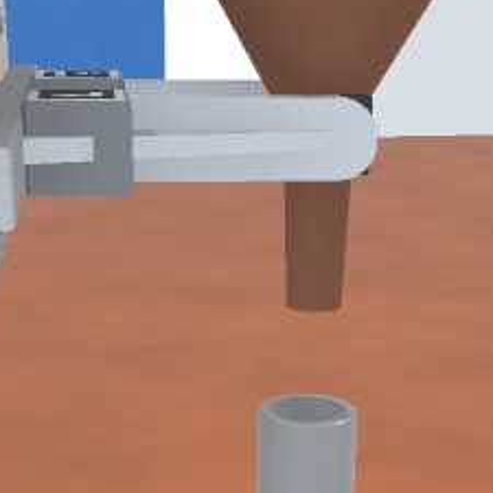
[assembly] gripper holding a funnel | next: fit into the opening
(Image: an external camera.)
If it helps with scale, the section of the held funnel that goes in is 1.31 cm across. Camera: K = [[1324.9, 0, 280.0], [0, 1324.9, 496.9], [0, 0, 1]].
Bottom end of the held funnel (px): (313, 305)
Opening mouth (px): (307, 408)
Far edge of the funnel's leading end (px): (313, 298)
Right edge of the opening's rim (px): (346, 409)
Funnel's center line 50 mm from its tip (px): (322, 25)
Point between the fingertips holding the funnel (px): (359, 128)
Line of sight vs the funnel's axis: 76°
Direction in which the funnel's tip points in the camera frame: [-0.02, 0.92, 0.38]
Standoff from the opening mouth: 2.05 cm
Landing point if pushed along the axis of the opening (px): (310, 408)
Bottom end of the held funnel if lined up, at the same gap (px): (310, 305)
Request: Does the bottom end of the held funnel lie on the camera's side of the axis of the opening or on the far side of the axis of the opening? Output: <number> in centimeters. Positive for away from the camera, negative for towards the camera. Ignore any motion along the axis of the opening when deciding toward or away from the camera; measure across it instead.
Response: 0.02
